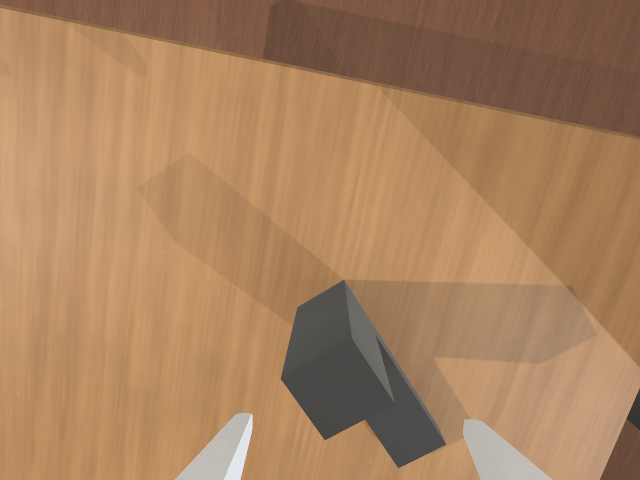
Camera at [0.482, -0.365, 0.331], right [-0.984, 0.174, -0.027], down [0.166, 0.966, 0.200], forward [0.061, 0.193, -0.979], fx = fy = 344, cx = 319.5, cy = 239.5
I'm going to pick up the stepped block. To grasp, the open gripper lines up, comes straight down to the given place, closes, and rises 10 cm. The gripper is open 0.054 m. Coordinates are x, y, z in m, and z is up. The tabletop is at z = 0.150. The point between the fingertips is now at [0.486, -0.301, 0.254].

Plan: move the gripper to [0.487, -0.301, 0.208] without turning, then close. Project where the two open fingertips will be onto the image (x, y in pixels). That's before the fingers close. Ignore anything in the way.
[275, 338] and [415, 341]

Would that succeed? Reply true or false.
false

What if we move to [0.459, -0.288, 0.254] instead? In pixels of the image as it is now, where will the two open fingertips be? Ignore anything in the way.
[361, 452] and [572, 458]

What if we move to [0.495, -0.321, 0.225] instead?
[232, 311] and [396, 315]

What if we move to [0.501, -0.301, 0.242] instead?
[211, 398] and [394, 403]
